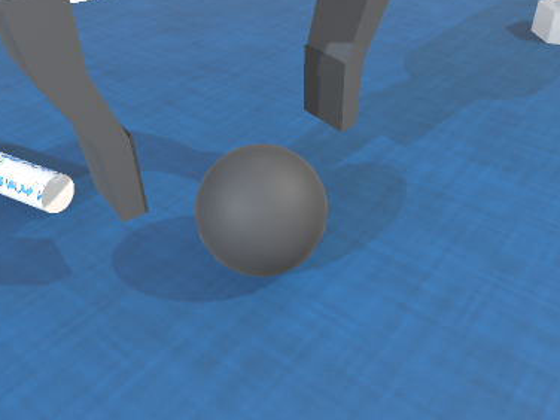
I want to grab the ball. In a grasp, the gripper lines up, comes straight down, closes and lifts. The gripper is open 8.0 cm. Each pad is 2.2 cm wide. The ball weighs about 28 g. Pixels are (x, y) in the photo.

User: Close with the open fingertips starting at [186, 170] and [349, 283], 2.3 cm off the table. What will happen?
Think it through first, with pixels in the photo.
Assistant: Way in: clear.
The fingers overlap it by 2.2 cm from their tips.
Width at the pads: 4.4 cm
Once gripped, the pads press on it about 5° from head-on.
Weight: about 28 g
Center of mass: [261, 209], 0.5 cm horizontally from the middle of where it's gripped
The pads can hold that.
Answer: It's held firmly, and lifts cleanly.
